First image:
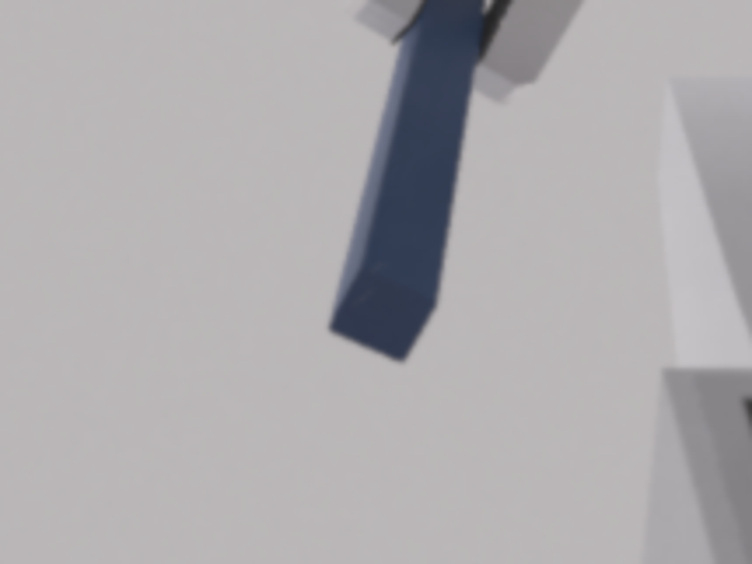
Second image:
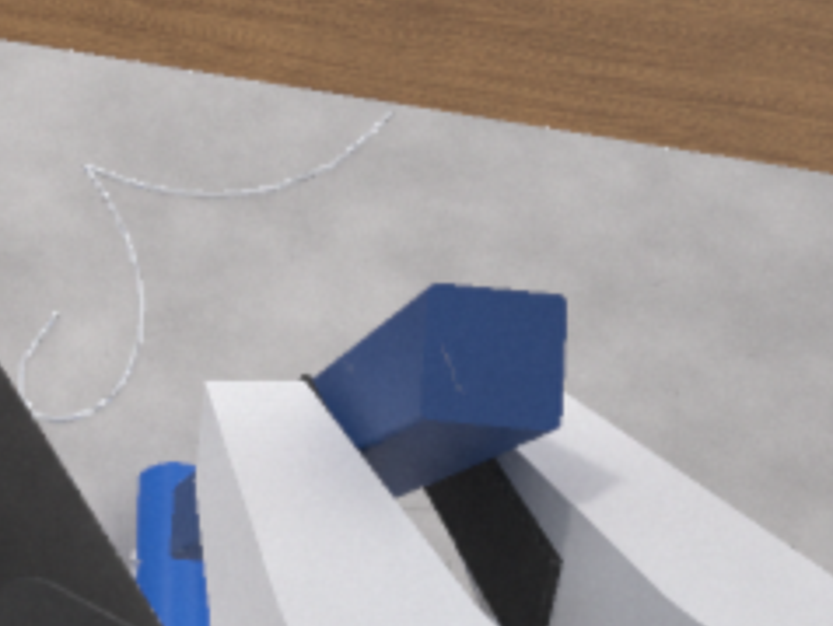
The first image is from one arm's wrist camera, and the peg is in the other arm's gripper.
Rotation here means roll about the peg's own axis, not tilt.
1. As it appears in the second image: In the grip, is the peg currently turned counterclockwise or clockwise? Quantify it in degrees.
6° clockwise

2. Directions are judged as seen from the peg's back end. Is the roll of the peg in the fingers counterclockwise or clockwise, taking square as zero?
clockwise

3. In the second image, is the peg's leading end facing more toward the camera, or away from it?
away
